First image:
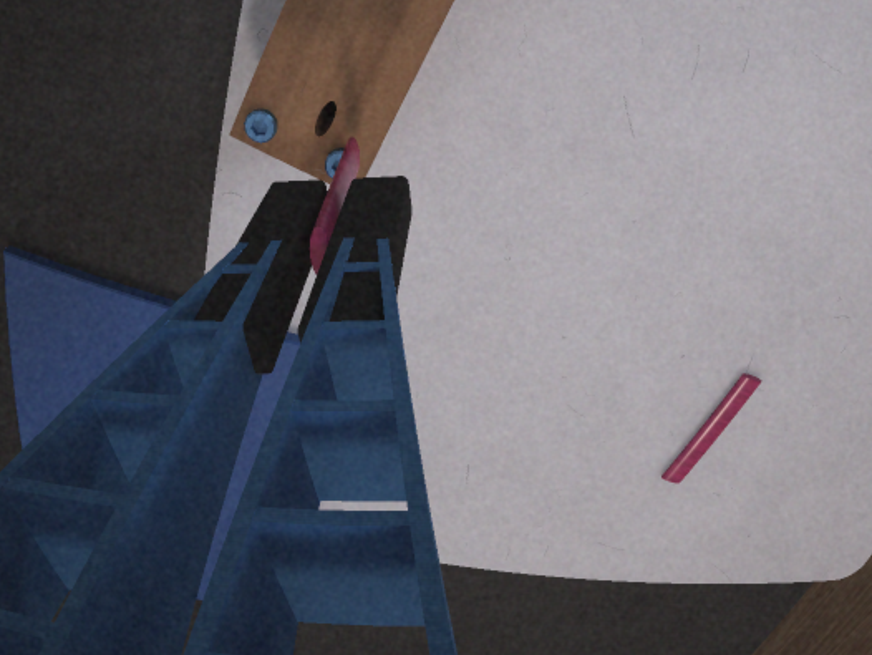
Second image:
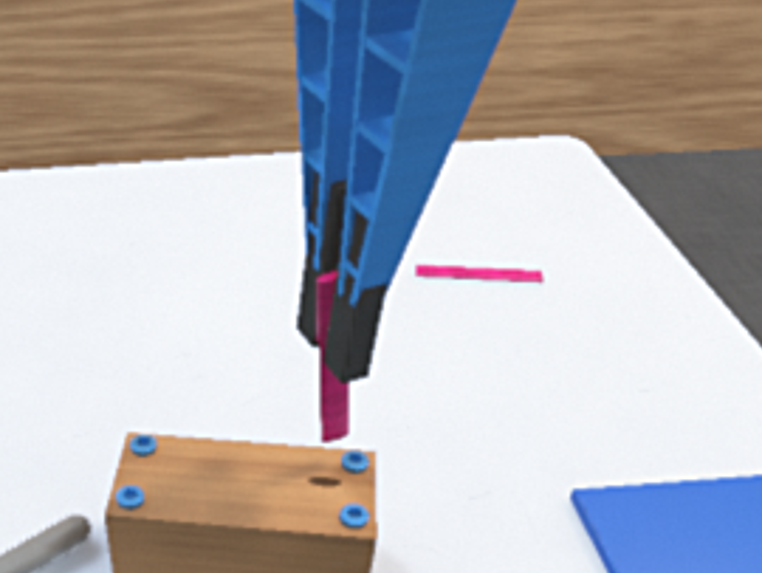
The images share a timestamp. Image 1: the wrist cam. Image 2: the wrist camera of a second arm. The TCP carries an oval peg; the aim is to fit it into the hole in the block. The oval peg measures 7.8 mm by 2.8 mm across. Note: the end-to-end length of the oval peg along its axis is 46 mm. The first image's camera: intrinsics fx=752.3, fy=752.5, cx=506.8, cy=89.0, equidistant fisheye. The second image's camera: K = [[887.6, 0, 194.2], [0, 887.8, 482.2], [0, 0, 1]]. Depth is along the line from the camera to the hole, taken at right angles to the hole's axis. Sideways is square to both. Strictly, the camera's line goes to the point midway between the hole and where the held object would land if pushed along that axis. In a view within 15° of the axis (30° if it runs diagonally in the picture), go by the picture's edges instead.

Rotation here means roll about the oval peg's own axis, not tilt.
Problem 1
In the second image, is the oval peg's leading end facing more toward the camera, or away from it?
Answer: Away
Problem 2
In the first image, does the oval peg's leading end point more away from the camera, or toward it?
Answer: Away
